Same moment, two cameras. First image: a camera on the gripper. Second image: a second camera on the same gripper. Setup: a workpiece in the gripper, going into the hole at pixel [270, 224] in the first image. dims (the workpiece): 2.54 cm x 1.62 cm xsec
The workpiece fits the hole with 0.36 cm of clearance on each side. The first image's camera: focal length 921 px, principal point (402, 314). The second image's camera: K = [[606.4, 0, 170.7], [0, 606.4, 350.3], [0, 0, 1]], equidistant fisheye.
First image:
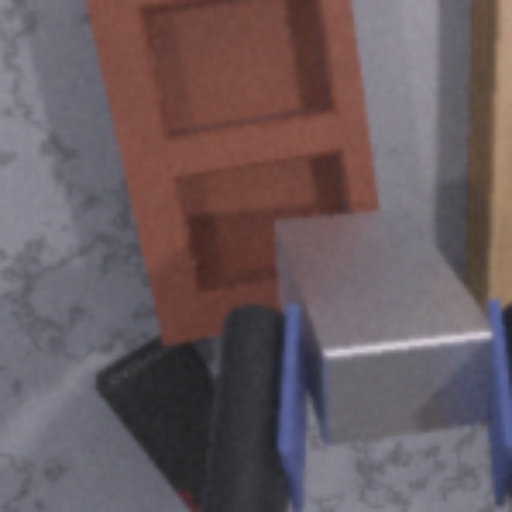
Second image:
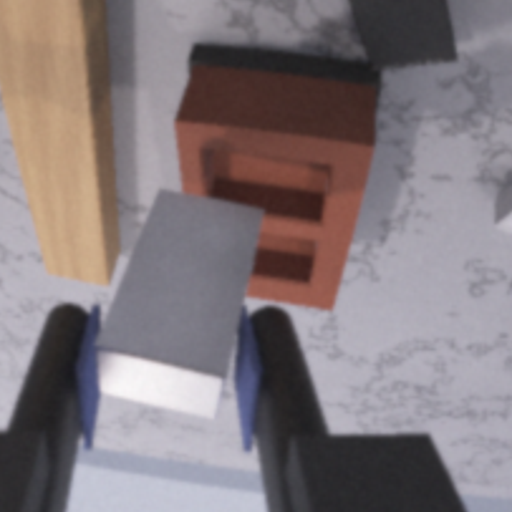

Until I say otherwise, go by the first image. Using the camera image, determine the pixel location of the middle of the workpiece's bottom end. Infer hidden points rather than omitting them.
(343, 253)

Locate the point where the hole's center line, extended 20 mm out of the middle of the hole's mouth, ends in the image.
(281, 247)

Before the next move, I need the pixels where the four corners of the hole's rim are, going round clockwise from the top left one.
(177, 180), (340, 153), (356, 264), (200, 294)

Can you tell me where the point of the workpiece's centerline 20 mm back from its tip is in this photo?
(366, 301)

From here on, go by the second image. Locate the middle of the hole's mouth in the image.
(264, 188)

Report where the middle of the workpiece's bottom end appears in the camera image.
(208, 222)

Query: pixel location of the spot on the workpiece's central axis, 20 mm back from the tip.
(190, 280)

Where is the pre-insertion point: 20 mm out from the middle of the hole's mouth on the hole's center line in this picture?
(253, 248)

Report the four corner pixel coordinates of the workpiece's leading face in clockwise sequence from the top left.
(162, 188), (262, 209), (253, 253), (160, 233)

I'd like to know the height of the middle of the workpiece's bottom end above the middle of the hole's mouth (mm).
16.7

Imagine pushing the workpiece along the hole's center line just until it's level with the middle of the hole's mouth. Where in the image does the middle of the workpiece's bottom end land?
(221, 172)

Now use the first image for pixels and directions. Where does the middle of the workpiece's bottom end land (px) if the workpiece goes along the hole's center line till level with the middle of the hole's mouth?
(329, 233)

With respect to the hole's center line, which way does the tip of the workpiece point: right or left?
Left

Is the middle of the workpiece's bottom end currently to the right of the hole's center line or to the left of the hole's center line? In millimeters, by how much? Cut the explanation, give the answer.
12.0 mm right

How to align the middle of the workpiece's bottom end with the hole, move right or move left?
Left

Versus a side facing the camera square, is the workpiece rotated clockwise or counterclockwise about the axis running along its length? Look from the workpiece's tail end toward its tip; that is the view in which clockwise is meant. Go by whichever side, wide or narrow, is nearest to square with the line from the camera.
Clockwise

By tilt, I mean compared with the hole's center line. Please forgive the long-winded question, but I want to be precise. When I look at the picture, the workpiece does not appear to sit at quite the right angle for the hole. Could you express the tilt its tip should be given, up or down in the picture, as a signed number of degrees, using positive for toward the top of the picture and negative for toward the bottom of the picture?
-10.3°

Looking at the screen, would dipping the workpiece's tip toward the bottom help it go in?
Yes

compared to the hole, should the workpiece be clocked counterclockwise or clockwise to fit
counterclockwise

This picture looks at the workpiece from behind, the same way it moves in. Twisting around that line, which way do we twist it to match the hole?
Counterclockwise.

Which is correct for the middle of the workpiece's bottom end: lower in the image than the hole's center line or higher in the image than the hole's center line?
Lower

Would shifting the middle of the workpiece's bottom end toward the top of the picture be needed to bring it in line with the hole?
Yes

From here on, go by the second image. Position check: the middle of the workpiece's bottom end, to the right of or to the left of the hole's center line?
Left

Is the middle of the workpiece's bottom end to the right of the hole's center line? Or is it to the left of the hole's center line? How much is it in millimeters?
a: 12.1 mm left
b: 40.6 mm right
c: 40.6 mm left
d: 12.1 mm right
a
